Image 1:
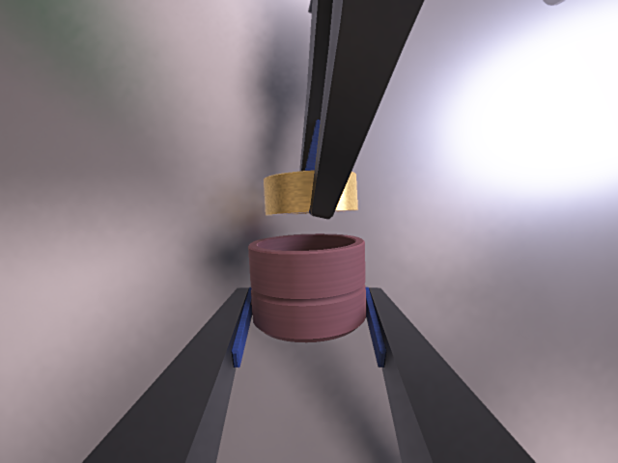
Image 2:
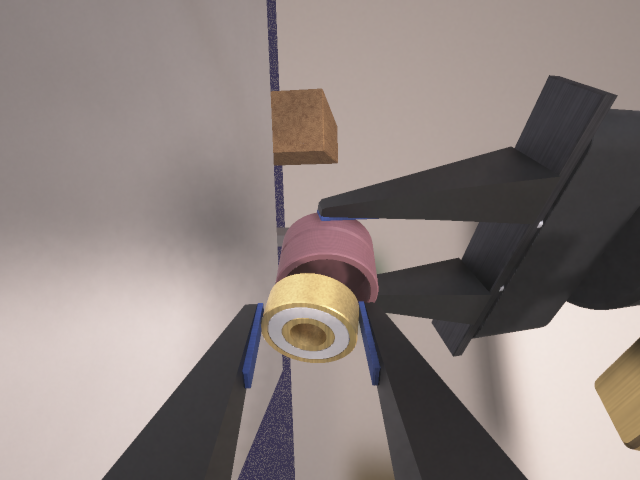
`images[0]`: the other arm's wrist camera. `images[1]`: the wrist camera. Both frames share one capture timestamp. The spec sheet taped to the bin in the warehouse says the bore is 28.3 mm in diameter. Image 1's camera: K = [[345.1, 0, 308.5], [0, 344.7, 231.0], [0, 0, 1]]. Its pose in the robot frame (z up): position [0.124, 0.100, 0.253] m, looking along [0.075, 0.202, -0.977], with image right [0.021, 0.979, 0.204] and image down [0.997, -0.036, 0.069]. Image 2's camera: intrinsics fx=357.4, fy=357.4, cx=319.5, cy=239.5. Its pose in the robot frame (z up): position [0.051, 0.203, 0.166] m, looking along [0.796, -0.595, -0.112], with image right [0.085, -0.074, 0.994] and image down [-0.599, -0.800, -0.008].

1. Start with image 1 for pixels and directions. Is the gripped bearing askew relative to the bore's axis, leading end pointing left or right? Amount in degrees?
right, 1°

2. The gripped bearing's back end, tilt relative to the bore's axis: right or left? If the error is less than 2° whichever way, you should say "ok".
ok

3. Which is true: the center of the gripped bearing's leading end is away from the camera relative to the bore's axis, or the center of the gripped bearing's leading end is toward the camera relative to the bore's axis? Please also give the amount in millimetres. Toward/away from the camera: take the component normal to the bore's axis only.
away, 4 mm

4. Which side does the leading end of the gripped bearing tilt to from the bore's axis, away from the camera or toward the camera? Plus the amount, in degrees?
toward, 6°

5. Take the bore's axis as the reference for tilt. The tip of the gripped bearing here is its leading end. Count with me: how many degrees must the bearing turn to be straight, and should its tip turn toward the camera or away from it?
6 degrees, away from the camera.

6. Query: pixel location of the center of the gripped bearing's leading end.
[311, 212]

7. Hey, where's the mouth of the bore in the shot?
[306, 241]

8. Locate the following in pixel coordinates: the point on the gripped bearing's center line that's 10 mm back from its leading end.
[309, 179]

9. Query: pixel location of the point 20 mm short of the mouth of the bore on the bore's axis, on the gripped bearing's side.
[303, 172]

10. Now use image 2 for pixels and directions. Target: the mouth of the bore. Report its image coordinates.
[326, 292]

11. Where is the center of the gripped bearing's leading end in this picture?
[313, 306]

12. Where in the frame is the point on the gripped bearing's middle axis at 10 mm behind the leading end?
[308, 333]

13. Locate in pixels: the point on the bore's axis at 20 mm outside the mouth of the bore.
[325, 344]

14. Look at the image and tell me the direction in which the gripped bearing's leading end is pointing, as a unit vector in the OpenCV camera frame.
[0.13, -0.62, 0.77]

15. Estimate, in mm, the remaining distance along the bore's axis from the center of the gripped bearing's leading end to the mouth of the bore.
8 mm

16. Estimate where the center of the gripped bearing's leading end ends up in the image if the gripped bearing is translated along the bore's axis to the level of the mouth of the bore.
[314, 287]

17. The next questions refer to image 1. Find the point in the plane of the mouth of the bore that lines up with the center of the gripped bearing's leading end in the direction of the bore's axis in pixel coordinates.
[312, 239]

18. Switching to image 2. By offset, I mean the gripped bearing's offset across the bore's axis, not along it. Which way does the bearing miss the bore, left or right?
left
